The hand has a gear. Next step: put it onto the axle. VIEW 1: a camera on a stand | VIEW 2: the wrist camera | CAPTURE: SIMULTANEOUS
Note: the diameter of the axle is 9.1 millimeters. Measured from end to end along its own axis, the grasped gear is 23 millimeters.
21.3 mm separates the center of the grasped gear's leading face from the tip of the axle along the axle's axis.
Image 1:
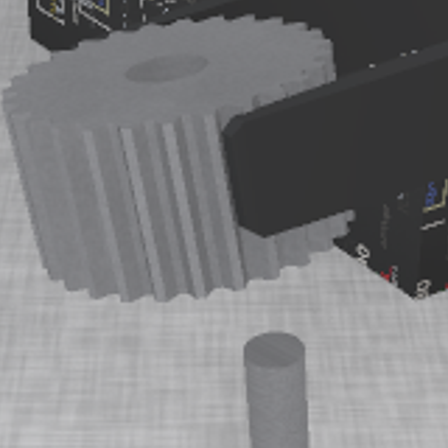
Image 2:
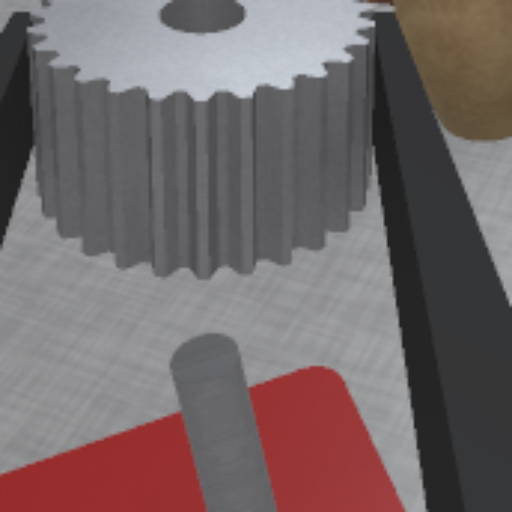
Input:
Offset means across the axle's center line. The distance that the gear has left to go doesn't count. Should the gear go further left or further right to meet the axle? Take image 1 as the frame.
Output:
right

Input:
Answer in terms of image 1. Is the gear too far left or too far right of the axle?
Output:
left

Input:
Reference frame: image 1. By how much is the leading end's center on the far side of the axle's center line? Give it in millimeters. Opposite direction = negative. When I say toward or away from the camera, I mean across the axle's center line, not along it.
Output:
-0.5

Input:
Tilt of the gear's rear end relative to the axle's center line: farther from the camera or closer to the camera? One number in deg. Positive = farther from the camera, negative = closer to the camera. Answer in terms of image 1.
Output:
10

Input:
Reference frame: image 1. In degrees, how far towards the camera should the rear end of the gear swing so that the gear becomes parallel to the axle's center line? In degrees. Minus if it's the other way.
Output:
10
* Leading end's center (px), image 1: (198, 231)
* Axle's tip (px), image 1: (274, 350)
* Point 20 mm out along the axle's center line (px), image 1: (266, 233)
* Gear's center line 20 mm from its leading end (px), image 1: (170, 89)
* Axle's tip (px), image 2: (204, 357)
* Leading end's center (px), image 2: (205, 173)
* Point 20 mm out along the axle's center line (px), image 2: (171, 226)
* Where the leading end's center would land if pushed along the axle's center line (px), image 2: (236, 309)
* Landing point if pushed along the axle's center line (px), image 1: (210, 356)

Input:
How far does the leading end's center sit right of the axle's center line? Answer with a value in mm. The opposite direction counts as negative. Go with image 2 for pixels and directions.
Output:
5.6

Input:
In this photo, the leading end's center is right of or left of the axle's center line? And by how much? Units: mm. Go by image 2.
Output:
Right, 5.6 mm
